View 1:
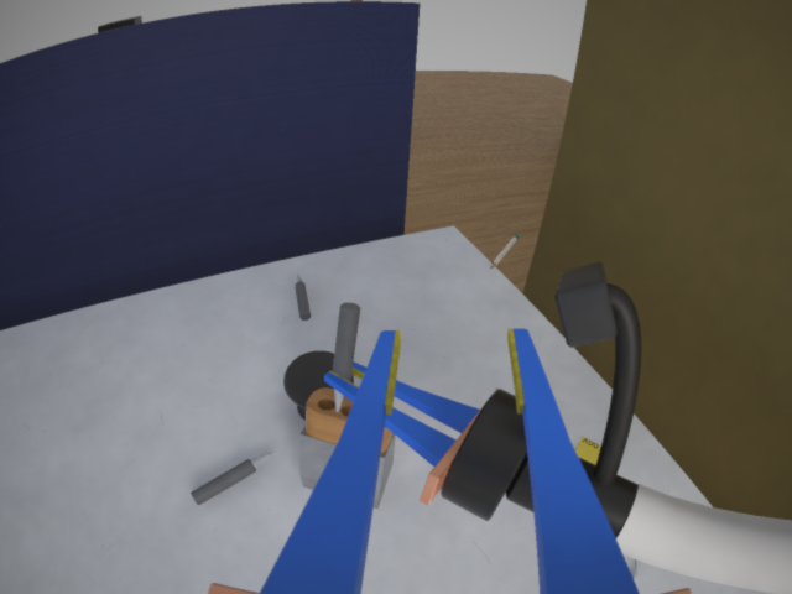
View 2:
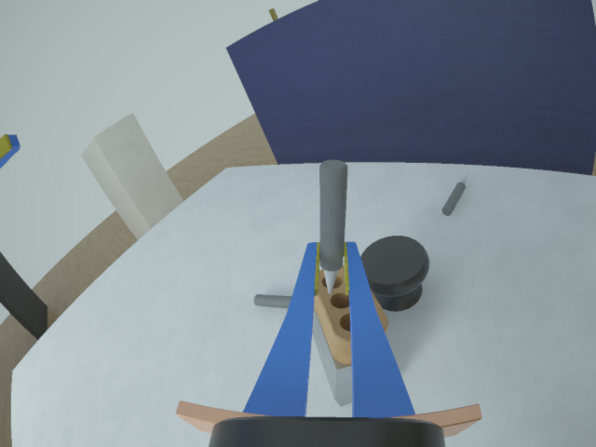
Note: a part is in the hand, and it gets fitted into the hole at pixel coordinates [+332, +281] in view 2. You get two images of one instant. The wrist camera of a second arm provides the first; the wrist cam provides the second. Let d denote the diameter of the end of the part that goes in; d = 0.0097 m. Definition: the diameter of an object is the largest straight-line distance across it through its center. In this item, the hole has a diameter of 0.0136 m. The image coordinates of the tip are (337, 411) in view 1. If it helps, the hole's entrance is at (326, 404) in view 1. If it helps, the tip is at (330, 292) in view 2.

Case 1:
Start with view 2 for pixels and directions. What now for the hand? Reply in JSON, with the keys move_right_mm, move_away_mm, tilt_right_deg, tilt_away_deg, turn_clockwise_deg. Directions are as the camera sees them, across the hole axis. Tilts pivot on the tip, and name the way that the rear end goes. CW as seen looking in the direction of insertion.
{"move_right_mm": 1.3, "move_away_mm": 10.9, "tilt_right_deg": -2, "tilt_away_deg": 1, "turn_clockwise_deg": 0}
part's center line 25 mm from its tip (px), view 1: (340, 383)
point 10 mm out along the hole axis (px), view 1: (327, 393)
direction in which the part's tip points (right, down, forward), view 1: [-0.16, 0.91, 0.38]
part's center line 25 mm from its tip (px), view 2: (331, 262)
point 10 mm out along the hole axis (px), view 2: (332, 270)
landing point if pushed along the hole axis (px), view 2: (330, 293)
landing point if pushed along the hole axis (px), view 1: (337, 411)
